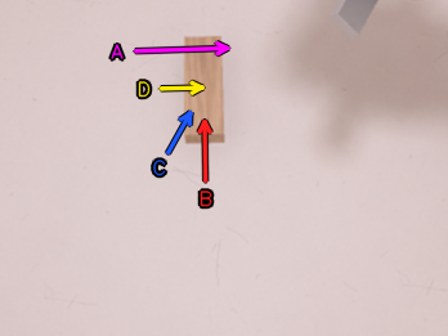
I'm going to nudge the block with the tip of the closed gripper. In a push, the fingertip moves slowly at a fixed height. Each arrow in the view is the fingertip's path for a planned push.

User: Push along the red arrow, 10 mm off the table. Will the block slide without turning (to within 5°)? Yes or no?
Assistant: Yes
